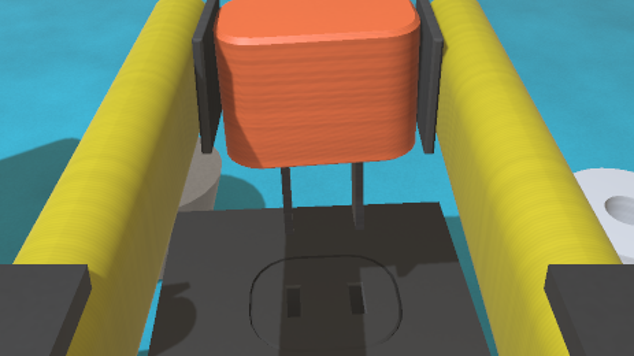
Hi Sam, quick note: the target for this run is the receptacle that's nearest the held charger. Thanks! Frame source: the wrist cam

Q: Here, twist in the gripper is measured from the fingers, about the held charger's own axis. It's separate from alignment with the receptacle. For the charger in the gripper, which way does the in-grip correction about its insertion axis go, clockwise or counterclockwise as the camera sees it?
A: clockwise

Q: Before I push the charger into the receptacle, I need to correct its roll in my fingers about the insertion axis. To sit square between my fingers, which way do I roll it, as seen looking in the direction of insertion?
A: Clockwise

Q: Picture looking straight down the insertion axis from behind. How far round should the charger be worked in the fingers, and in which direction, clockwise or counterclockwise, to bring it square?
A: 4° clockwise

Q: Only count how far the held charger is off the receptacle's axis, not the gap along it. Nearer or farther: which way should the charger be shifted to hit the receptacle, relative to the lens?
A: Farther

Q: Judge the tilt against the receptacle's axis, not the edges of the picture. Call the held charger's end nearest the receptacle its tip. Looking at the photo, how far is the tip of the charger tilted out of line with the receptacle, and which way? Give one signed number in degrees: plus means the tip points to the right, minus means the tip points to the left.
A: 2°

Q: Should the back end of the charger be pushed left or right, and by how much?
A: Right, 2°

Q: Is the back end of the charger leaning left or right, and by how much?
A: Left, 2°
